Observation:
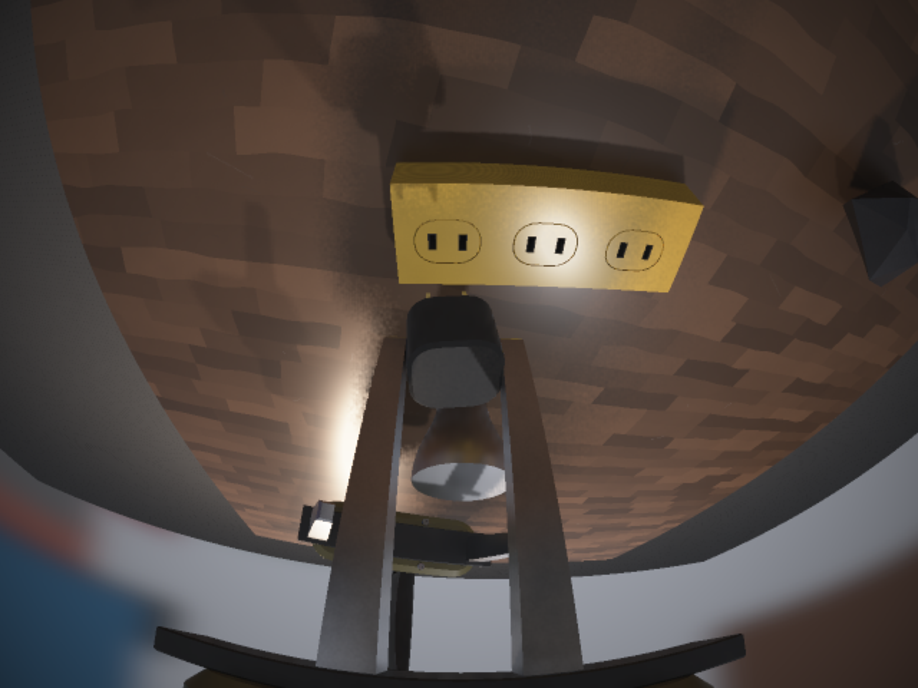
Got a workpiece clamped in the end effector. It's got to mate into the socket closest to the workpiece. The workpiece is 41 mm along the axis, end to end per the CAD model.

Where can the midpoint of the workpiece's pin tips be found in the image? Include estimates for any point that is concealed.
(445,299)
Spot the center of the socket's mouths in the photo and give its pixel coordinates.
(447,242)
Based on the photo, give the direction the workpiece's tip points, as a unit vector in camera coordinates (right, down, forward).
[-0.10, -0.63, 0.77]
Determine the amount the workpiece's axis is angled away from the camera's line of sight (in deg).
33
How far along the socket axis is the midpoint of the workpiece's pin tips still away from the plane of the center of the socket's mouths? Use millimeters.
34.3 mm
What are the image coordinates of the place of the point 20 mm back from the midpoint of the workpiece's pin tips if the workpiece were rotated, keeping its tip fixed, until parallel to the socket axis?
(444,340)
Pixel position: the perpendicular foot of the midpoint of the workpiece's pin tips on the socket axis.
(445,297)
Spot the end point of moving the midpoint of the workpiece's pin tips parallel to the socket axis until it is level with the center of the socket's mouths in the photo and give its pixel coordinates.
(448,244)
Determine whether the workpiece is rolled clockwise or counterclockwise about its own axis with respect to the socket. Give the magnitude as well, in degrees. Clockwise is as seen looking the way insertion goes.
0°
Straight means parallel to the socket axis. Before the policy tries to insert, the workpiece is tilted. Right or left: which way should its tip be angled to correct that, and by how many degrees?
Right, 5 degrees
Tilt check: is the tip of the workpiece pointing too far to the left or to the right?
left
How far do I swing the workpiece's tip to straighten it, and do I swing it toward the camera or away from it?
9°, toward the camera
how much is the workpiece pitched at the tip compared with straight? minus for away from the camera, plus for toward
-9°
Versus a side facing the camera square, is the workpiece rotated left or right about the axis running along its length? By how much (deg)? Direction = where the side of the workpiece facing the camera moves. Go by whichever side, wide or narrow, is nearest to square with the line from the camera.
6° right
